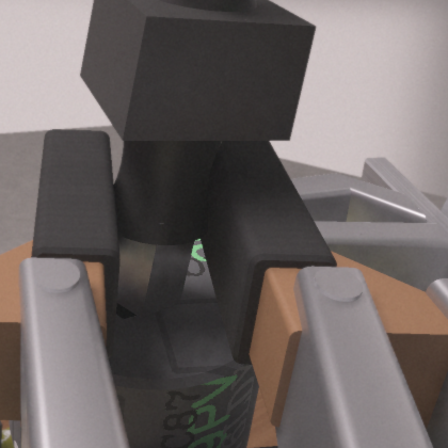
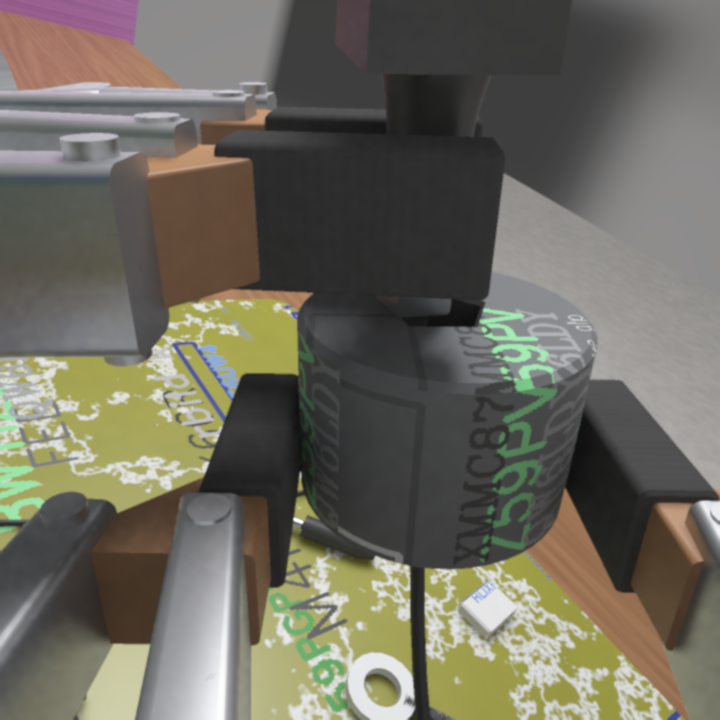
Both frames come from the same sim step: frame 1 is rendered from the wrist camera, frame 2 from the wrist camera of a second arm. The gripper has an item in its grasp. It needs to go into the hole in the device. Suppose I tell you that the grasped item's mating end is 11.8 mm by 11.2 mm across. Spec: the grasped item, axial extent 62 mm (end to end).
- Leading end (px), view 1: (140, 291)
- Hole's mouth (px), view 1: (130, 284)
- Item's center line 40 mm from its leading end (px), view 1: (191, 42)
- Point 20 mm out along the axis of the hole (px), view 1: (140, 174)
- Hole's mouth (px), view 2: (436, 307)
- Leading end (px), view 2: (414, 299)
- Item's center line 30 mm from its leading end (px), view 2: (435, 67)
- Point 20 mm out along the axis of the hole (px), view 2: (449, 164)
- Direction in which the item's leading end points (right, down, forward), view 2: [-0.03, 0.83, 0.55]
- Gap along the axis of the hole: 1.5 mm
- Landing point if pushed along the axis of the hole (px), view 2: (413, 309)
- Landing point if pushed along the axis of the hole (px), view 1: (139, 299)
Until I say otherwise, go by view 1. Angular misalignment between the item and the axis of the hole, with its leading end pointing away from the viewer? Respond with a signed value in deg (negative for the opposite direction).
-1
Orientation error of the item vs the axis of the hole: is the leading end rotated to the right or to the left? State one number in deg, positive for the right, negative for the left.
-5
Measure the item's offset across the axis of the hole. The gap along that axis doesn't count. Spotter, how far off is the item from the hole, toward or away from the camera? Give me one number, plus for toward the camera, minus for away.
+3.2 mm
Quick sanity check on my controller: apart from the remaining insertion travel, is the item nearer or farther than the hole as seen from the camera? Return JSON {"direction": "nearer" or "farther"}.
{"direction": "nearer"}
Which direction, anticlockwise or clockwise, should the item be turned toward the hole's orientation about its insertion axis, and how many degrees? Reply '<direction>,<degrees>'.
clockwise,8
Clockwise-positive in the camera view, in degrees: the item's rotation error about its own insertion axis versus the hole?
-8°
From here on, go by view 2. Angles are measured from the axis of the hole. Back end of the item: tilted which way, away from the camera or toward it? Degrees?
Toward the camera, 5°
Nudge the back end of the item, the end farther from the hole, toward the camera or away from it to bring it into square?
Away from it
